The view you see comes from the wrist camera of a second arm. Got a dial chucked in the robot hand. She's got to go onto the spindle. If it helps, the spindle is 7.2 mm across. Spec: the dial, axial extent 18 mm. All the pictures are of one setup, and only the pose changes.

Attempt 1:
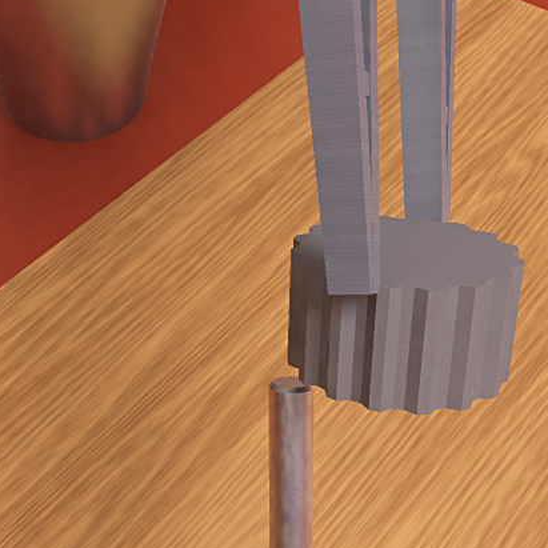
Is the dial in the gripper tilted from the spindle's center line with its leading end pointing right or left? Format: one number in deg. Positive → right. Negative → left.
-2
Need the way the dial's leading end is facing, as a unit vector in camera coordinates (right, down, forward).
[0.02, 0.93, 0.37]

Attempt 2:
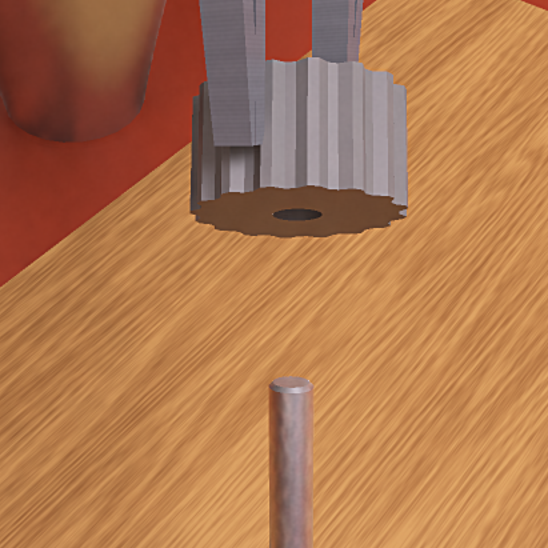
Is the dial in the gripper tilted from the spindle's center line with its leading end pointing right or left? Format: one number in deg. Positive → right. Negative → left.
0
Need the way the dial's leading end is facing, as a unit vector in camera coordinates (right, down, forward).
[-0.03, 0.99, -0.16]

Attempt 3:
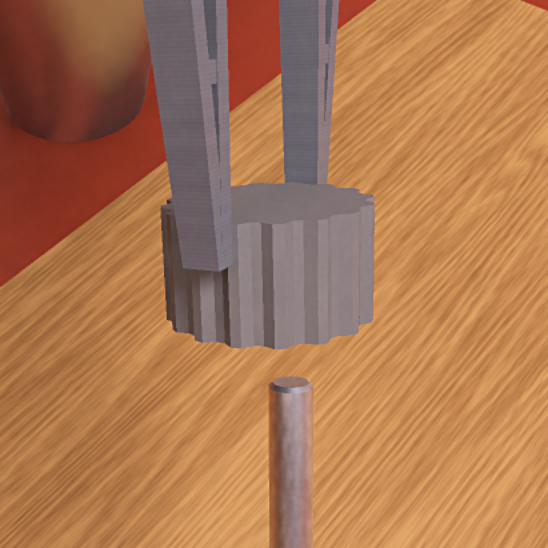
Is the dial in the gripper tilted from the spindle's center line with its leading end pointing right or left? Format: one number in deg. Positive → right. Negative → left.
+1
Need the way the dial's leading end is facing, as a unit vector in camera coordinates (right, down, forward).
[0.06, 0.96, 0.28]

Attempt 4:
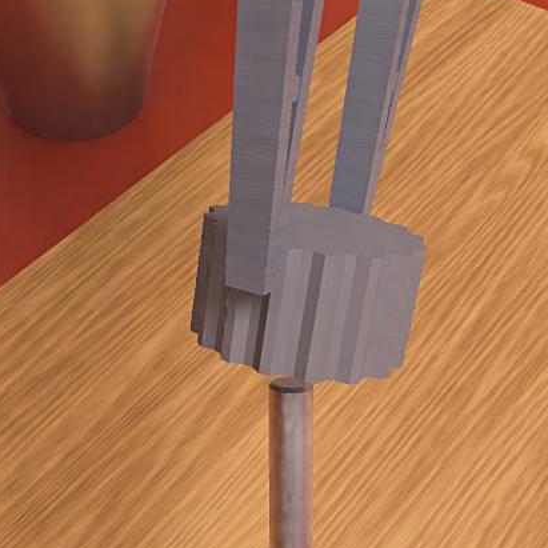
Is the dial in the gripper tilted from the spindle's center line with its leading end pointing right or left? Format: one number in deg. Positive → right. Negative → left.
-8
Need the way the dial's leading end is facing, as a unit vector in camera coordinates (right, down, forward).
[-0.10, 0.95, 0.31]

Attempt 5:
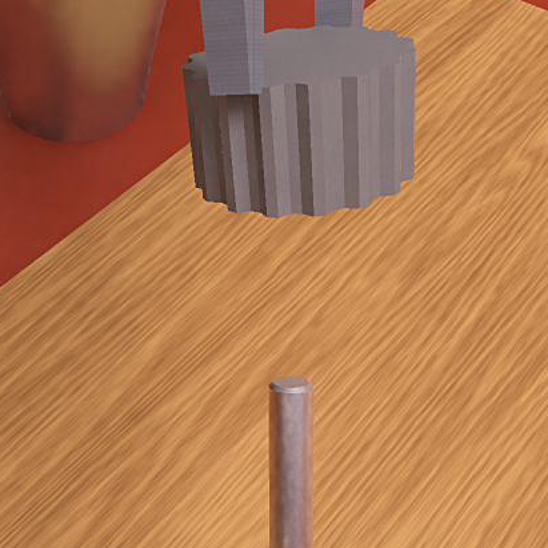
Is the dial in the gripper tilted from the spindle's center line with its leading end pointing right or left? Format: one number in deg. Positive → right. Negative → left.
+3
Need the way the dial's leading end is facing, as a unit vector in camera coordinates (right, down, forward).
[0.12, 0.88, 0.47]

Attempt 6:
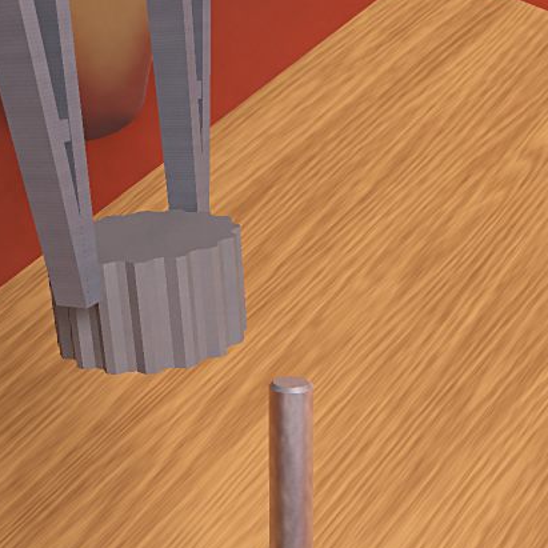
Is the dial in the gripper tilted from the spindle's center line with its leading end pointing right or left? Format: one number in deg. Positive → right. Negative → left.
+3
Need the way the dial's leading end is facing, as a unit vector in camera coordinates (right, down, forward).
[0.09, 0.94, 0.32]
